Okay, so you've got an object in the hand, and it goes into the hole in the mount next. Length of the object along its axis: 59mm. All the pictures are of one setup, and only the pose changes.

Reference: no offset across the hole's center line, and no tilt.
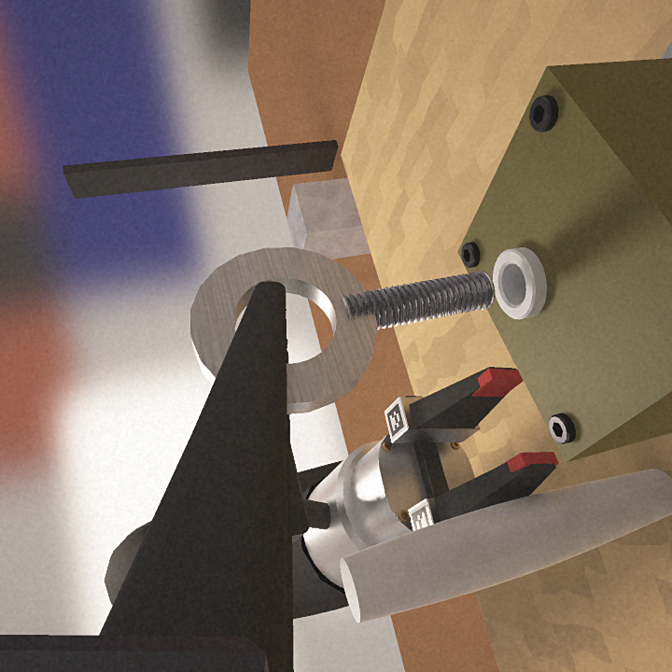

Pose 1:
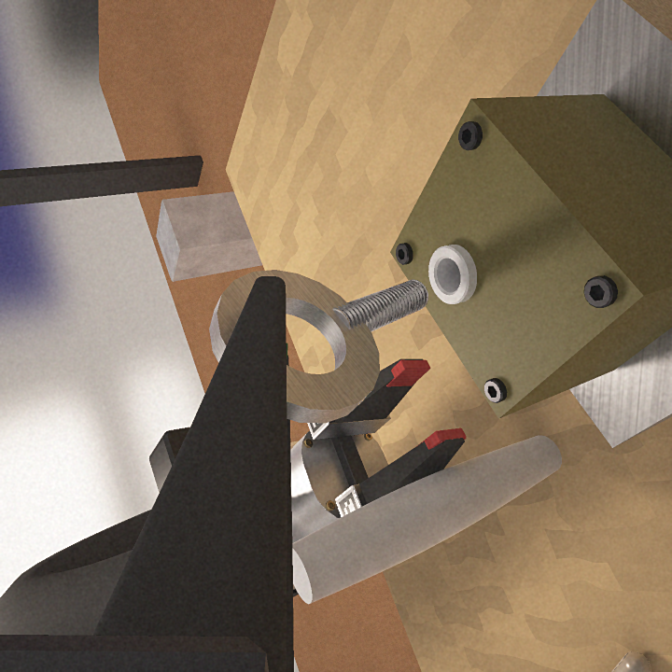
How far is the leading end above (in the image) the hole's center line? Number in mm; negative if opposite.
-2.8
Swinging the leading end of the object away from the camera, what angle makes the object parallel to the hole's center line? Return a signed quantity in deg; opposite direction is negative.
-18
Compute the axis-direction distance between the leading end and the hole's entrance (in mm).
7.7 mm

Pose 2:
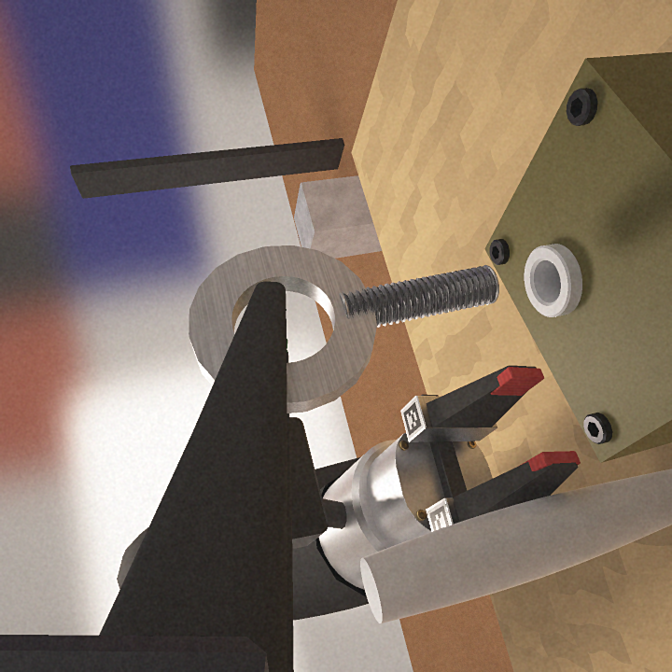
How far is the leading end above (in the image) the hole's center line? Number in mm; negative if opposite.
1.6
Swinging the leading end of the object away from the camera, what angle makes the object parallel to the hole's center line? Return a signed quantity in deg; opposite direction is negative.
2
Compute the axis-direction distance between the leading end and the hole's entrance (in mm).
11.8 mm

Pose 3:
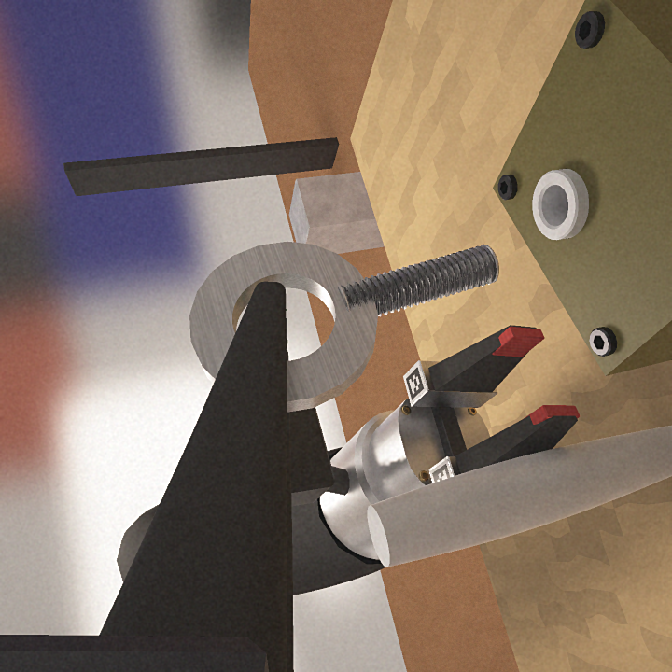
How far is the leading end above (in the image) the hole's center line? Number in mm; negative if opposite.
-9.6
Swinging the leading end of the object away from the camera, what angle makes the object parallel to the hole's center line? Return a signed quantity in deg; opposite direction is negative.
4
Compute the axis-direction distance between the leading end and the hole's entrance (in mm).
20.3 mm

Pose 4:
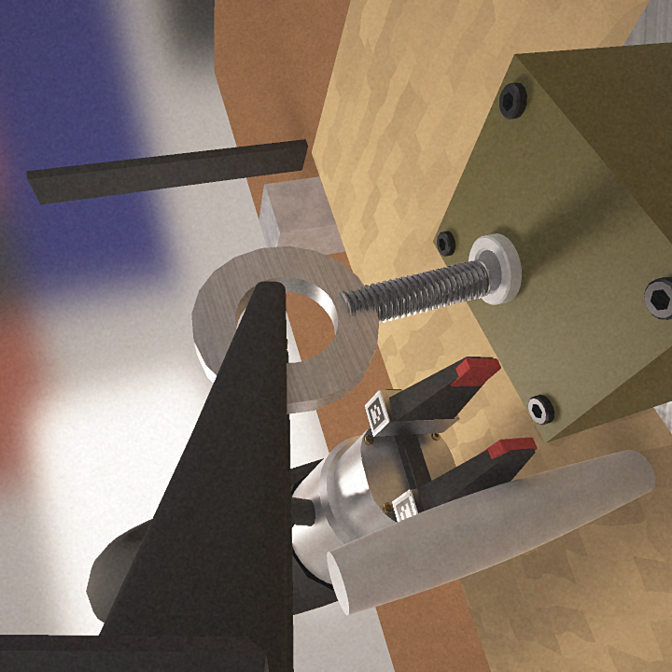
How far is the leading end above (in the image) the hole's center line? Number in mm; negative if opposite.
-1.2
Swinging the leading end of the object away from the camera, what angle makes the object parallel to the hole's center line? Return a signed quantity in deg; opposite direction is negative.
1
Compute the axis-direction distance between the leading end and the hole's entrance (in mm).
2.8 mm

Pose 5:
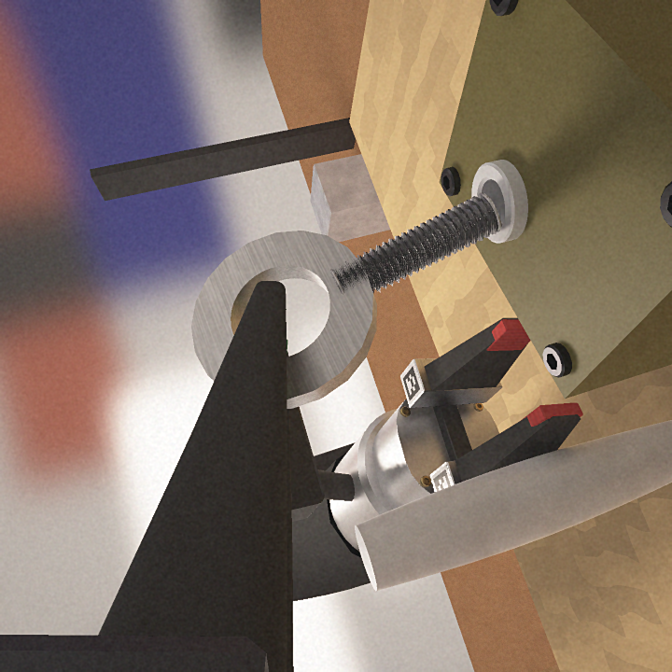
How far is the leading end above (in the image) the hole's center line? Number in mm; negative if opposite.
-1.4
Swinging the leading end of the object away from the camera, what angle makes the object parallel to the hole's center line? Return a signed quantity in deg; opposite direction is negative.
9
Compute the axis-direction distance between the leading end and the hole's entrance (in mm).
1.1 mm

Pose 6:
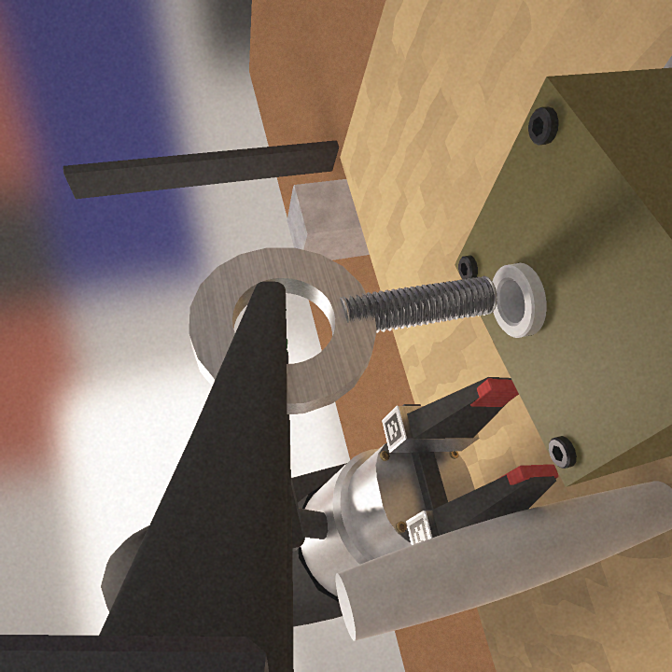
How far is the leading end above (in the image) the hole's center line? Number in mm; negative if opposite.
2.2
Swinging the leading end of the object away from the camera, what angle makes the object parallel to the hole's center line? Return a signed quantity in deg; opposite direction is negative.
1
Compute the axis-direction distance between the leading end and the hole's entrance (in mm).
3.1 mm

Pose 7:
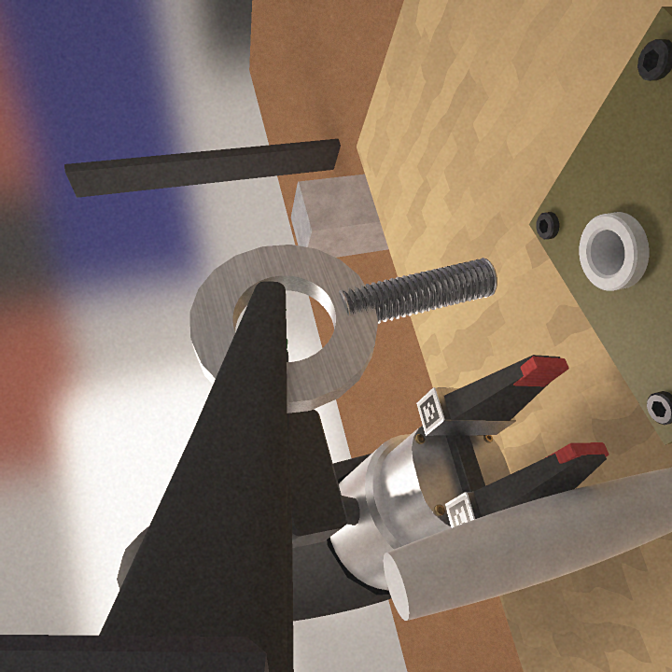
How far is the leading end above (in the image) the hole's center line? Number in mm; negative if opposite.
-0.7
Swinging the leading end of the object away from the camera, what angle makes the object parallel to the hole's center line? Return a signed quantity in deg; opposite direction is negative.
2
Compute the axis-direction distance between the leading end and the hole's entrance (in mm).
19.3 mm
